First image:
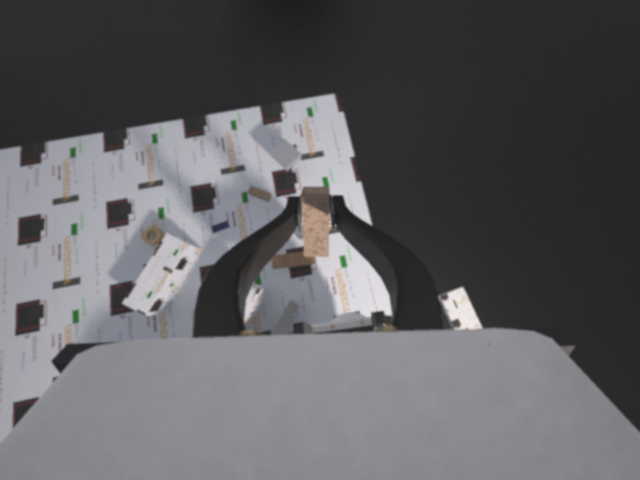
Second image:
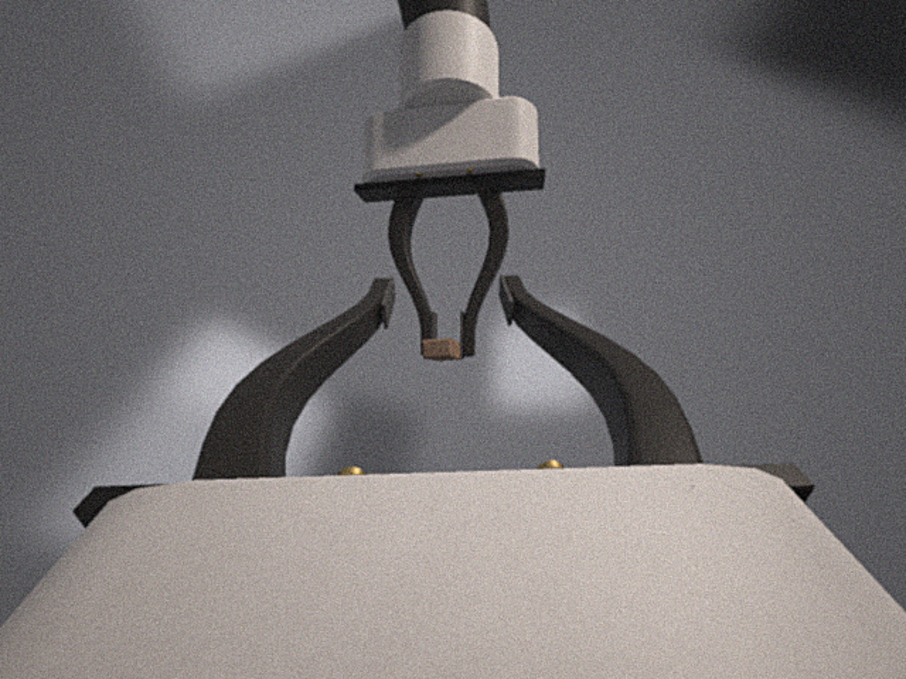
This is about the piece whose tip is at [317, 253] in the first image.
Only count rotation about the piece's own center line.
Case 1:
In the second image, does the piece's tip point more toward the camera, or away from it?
toward
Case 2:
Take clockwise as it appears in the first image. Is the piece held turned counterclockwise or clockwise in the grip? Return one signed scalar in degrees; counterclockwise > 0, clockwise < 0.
-4
